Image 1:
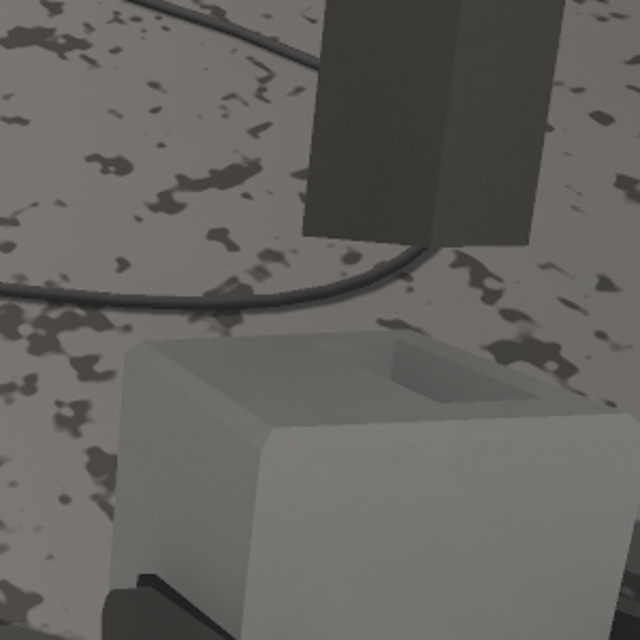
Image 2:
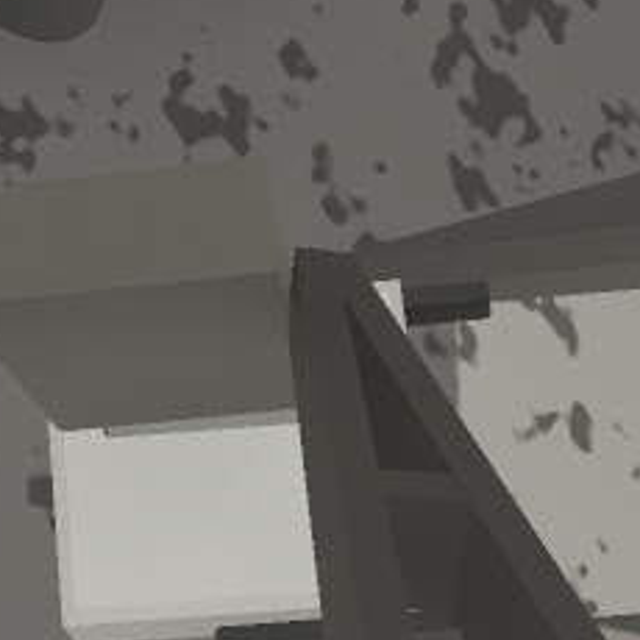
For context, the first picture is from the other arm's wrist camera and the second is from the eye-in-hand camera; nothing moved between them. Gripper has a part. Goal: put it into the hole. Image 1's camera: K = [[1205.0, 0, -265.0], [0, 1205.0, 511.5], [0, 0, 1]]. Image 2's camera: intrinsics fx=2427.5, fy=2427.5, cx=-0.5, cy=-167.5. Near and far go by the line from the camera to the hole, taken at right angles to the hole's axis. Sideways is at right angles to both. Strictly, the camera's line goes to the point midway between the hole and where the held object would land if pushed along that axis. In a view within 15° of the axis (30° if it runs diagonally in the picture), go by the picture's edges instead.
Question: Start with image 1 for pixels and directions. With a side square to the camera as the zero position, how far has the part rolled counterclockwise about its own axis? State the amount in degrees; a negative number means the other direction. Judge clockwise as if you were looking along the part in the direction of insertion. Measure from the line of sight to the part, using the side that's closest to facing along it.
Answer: +29
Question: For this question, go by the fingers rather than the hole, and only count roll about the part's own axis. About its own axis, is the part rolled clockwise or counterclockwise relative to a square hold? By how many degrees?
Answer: 10° counterclockwise
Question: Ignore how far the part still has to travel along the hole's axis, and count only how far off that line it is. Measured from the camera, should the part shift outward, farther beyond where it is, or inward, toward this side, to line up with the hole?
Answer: Inward
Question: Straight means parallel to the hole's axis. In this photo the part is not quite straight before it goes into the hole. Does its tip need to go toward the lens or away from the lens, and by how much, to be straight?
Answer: Away from the lens, 5°
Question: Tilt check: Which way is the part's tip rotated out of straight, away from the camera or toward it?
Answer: The tip is rotated 5° toward the camera.
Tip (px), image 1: (403, 240)
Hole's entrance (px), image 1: (415, 367)
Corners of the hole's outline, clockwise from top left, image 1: (309, 341), (395, 338), (544, 398), (438, 403)
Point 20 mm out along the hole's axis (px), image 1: (455, 101)
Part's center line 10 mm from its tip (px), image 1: (419, 108)
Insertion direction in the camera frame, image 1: [0.05, 0.94, 0.34]
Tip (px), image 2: (179, 374)
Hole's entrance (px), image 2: (222, 383)
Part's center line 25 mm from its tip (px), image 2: (148, 313)
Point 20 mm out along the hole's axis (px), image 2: (226, 344)
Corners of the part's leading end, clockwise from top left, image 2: (50, 343), (301, 316), (312, 407), (57, 432)
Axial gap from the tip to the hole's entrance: 9.5 mm
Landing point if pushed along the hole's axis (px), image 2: (179, 392)
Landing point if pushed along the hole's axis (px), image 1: (386, 357)
